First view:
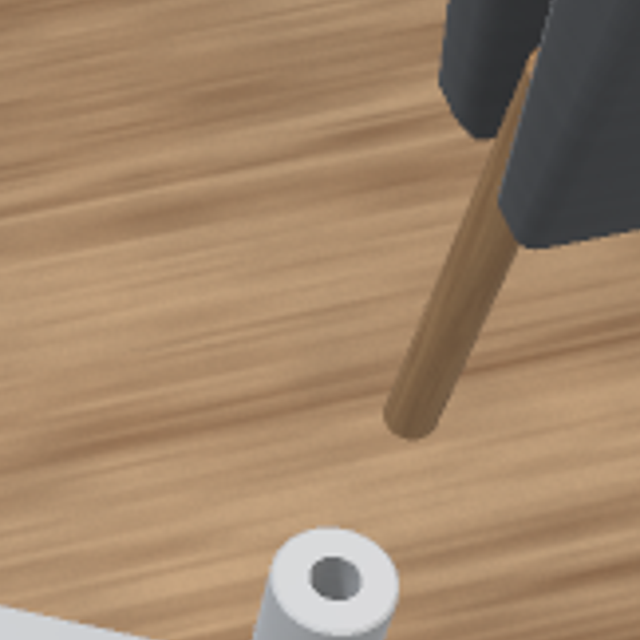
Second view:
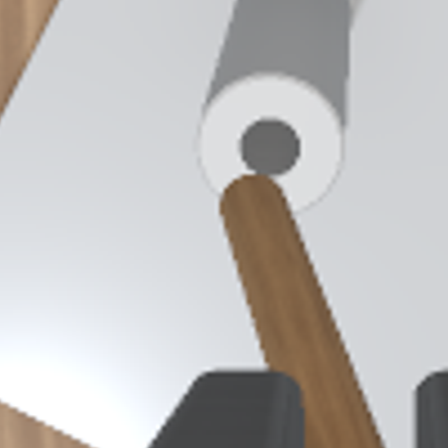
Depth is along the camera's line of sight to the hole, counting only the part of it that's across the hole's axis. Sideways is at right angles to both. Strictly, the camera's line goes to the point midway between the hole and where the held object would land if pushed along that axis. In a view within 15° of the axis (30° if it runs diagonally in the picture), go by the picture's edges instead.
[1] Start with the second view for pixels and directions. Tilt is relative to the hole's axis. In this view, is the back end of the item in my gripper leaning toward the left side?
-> No
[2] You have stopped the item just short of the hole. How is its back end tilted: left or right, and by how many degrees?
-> Right, 9°
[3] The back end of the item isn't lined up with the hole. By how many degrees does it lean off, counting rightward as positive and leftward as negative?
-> +9°
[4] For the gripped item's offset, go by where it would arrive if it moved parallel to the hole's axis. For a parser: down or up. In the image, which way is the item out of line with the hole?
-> up
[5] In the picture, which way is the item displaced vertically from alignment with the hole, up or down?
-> Up
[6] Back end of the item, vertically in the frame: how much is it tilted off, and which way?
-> 3°, down
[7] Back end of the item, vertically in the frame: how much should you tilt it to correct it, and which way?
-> 3°, up
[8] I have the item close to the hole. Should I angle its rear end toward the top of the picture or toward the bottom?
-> Top
